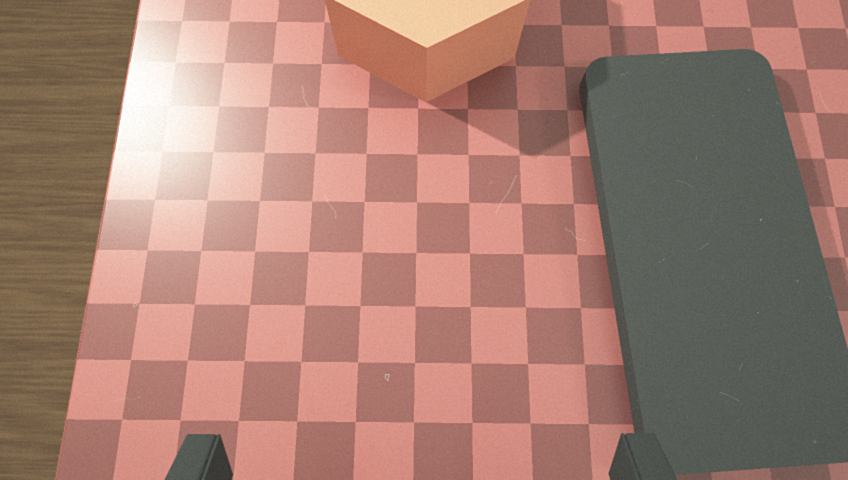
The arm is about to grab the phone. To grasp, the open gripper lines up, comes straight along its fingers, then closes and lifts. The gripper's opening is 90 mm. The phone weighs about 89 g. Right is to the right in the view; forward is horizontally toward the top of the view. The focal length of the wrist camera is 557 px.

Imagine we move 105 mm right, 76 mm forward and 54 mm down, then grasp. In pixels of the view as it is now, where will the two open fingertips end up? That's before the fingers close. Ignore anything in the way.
(586, 217) and (833, 217)

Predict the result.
It's held firmly, and lifts cleanly.
